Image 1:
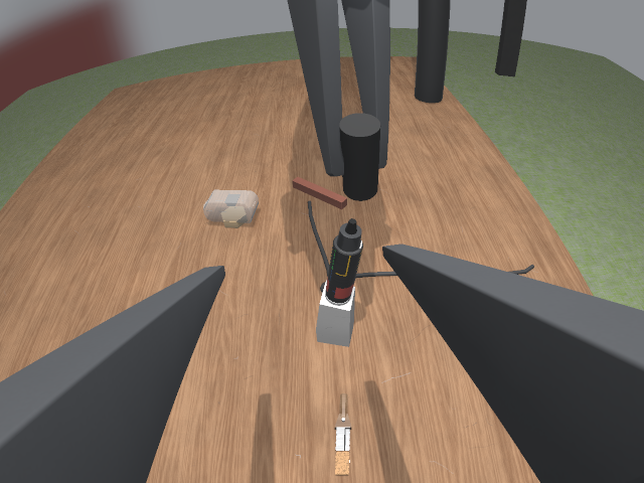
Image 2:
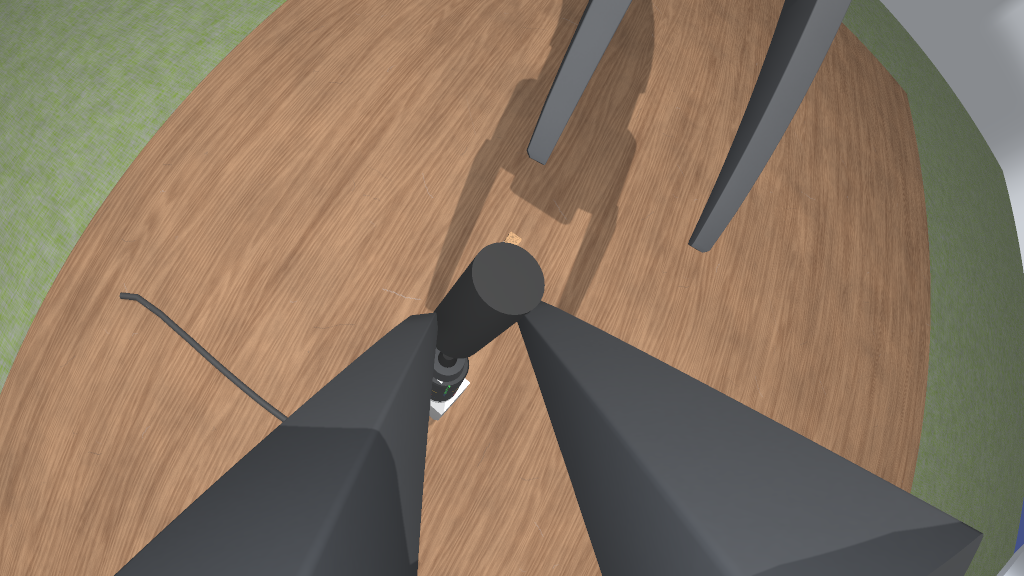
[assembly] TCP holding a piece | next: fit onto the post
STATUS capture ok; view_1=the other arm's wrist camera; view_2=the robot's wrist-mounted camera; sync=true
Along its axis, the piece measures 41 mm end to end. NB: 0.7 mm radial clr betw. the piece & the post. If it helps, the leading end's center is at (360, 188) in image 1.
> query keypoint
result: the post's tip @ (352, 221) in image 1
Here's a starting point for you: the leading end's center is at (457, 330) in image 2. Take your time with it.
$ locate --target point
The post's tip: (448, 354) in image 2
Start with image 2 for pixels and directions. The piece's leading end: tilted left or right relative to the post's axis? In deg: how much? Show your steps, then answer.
Leading end at (457, 330)
30 mm back along its center line: (492, 294)
If it were straight, that would be at (467, 298)
The difference has a component of 25.0 px right
At about 4.0 px/mm, that's 25.0 / 4.0 = 6.2 mm
Its back end leans asin(6.2 / 30) = 12° that way, so its leading end points left
Answer: Left, 12°

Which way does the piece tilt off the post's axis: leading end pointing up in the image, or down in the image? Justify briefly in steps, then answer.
Leading end at (457, 330)
30 mm back along its center line: (492, 294)
If it were straight, that would be at (467, 298)
The difference has a component of 5.7 px up in the image
At about 3.8 px/mm, that's 5.7 / 3.8 = 1.5 mm
Its back end leans asin(1.5 / 30) = 3° that way, so its leading end points down in the image
Answer: Down

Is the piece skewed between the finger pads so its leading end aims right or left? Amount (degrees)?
Left, 21°

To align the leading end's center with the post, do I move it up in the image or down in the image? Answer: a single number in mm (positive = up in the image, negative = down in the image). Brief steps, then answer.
Leading end at (457, 330), post at (448, 354)
Gap along the axis ≈ 25.5 mm
Pushed straight on, it lands at (451, 348)
Its miss has a component of 5.6 px up in the image
Scale that way ≈ 2.73 px/mm
Offset = 5.6 / 2.73 = 2.1 mm
Answer: -2.1
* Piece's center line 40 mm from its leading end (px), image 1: (360, 126)
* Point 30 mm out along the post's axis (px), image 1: (360, 179)
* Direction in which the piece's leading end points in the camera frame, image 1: [0.08, 0.58, 0.81]
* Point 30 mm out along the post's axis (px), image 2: (455, 332)
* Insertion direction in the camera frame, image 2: [-0.17, 0.34, 0.92]
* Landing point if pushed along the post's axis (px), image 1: (353, 223)
